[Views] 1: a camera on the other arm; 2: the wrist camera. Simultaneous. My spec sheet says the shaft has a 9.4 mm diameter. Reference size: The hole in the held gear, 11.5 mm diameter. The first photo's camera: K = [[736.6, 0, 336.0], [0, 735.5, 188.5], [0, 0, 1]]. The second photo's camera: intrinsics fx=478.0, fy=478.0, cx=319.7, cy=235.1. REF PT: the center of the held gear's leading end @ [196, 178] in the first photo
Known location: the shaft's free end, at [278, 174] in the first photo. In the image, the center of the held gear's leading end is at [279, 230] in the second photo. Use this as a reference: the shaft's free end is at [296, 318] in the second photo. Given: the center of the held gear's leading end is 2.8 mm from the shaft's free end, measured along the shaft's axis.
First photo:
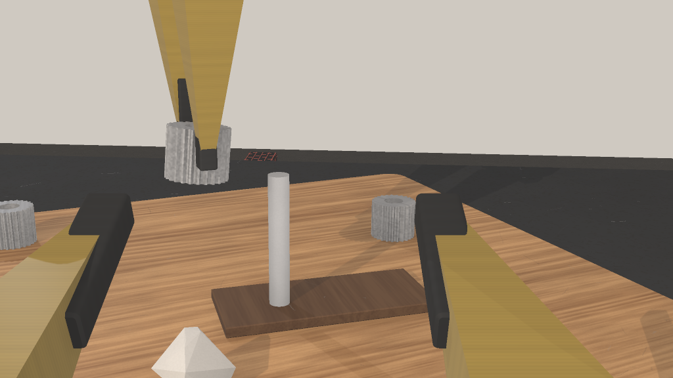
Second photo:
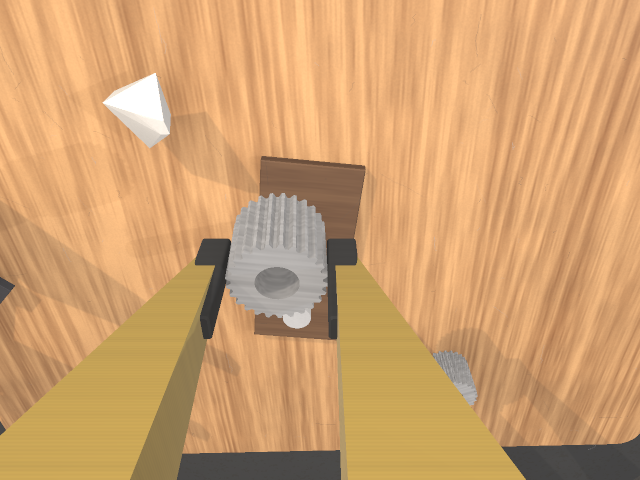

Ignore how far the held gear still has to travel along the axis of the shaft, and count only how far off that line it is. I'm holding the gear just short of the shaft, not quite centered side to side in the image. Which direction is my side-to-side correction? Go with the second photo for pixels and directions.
Rightward.

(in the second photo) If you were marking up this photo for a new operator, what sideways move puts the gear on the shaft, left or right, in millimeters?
Right, 7.5 mm

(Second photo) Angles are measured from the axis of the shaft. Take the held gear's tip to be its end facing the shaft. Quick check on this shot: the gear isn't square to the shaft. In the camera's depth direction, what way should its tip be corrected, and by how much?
Away from the camera, 5.4°

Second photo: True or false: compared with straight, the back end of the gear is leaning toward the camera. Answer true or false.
false

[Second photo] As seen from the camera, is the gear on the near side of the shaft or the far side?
near

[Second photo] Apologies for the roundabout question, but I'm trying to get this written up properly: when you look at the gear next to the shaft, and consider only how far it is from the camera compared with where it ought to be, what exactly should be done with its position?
Move it farther from the camera

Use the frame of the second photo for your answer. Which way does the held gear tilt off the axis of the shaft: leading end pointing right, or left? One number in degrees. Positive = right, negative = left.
-2.4

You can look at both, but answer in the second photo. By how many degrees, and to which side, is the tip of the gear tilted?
2.4° to the left
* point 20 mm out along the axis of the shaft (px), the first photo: [278, 129]
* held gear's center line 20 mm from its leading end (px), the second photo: [277, 279]
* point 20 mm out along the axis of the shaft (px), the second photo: [294, 364]
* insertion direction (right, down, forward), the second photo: [0.00, -0.55, 0.83]
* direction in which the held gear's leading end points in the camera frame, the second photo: [-0.03, -0.63, 0.78]
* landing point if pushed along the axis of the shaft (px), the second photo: [280, 225]
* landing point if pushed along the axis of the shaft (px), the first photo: [196, 184]

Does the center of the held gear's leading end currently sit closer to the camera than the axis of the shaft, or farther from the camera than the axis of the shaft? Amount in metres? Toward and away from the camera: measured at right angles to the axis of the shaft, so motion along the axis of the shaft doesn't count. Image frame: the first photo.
closer, 0.0136 m

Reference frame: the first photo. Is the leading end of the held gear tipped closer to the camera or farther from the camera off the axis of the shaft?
closer

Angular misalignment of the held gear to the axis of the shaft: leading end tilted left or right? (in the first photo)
left
